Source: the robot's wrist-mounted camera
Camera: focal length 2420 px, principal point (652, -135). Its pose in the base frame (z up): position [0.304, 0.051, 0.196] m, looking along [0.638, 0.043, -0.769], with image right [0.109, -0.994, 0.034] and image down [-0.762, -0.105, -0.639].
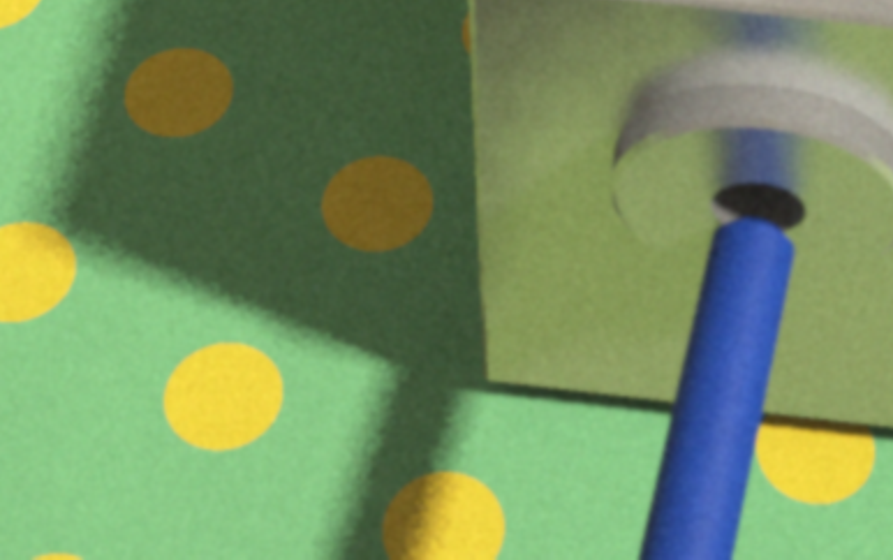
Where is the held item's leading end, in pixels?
(755, 235)
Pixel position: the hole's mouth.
(758, 208)
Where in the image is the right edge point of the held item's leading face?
(785, 240)
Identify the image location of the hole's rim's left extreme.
(710, 203)
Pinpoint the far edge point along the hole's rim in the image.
(756, 233)
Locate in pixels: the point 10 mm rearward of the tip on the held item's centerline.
(722, 386)
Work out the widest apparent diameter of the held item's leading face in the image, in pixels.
62
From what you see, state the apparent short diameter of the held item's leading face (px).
32
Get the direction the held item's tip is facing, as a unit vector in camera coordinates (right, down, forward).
[0.21, -0.75, 0.63]
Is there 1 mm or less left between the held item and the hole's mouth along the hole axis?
Yes
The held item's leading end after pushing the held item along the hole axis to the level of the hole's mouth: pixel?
(755, 230)
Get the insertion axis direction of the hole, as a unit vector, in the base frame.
[1.00, 0.00, 0.00]
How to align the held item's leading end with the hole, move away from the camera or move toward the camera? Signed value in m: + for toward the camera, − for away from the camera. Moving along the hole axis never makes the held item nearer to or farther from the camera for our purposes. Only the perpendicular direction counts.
0.0024
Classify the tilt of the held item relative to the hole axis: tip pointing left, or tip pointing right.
Right
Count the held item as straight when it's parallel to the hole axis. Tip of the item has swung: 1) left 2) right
2
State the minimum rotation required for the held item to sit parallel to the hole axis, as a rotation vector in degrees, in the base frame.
[0, 0, 6]
